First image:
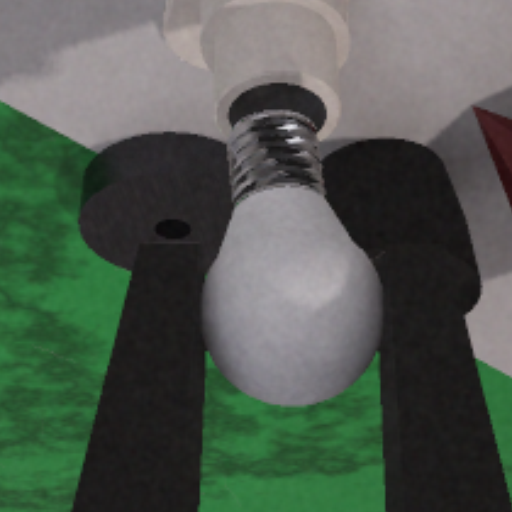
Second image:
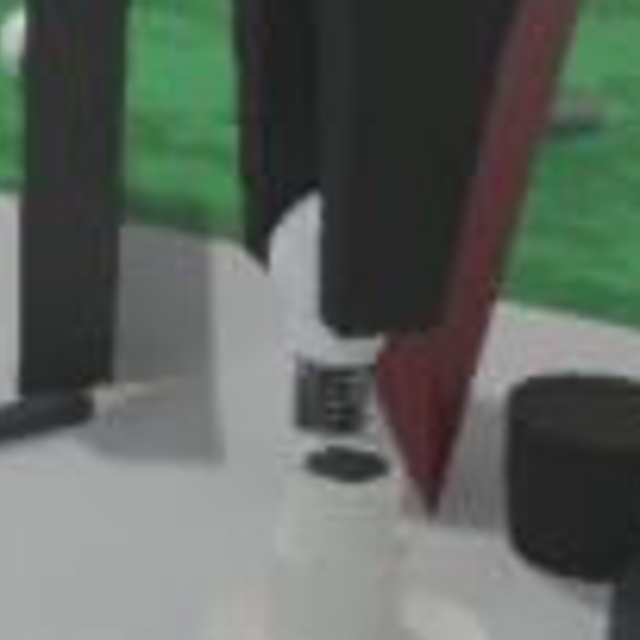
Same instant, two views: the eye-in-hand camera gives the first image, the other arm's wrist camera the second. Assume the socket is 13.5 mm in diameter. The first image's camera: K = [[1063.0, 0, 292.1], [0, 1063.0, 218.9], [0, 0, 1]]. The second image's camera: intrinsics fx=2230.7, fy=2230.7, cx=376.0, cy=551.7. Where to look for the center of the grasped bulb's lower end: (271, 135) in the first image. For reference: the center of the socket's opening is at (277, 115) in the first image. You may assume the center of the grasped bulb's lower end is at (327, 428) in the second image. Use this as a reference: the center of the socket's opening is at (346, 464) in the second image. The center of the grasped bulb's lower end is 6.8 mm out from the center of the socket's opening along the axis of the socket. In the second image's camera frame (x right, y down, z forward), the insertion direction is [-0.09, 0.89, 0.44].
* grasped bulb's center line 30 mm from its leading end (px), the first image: (296, 346)
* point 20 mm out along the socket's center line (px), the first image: (281, 238)
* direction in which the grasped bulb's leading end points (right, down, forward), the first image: [-0.11, -0.85, 0.52]
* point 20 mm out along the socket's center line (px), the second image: (357, 342)
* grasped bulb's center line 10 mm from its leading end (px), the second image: (333, 365)
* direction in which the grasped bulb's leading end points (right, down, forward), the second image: [-0.10, 0.93, 0.36]
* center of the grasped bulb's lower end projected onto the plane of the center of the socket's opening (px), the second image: (323, 469)
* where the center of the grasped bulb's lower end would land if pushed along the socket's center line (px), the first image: (270, 95)
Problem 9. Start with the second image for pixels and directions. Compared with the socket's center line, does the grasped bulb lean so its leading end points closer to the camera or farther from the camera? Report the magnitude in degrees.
closer, 5.2°
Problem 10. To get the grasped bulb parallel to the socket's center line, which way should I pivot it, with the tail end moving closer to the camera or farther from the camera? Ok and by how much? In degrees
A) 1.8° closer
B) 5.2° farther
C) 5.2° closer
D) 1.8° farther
C
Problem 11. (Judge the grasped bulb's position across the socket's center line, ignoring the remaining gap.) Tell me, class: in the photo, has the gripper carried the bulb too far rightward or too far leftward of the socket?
It has carried it too far leftward.
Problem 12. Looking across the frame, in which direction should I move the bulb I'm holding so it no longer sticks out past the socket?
To the right.
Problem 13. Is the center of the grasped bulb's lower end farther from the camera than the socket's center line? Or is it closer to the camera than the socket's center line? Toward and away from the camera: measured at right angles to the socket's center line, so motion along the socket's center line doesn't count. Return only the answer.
closer
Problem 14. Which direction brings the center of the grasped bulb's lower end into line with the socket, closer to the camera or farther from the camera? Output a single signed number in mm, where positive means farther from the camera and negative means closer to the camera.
2.7
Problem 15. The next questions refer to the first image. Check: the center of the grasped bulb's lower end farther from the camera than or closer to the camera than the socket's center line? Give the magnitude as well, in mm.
closer, 4.3 mm
